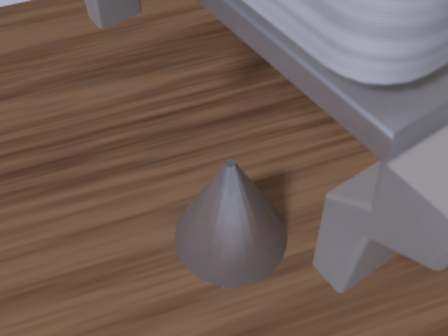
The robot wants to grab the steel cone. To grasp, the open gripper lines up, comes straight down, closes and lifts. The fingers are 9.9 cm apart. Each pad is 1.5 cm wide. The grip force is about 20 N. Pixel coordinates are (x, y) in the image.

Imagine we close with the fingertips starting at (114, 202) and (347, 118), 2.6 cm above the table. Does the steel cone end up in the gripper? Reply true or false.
false
